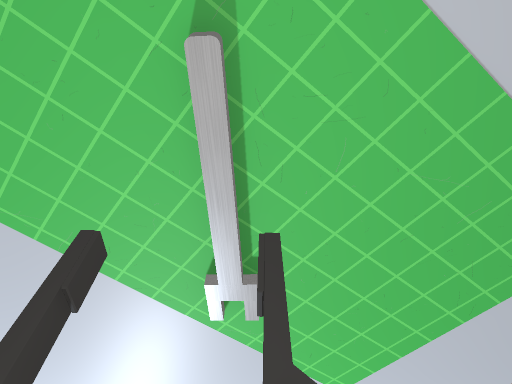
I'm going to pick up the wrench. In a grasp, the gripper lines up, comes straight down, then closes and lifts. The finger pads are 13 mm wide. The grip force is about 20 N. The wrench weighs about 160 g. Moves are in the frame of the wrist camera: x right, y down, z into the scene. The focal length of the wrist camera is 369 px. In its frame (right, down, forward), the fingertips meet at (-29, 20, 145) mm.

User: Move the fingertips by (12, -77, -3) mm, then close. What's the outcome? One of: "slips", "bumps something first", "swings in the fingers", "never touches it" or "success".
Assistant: success

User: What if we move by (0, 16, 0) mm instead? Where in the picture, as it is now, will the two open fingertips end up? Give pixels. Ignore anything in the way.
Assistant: (104, 283) and (258, 286)

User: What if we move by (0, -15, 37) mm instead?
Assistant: (135, 202) and (258, 203)

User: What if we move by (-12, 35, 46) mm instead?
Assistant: (117, 298) and (234, 300)

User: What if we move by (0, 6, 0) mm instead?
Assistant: (104, 259) and (258, 261)

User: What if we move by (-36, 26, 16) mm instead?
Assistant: (37, 297) and (175, 299)
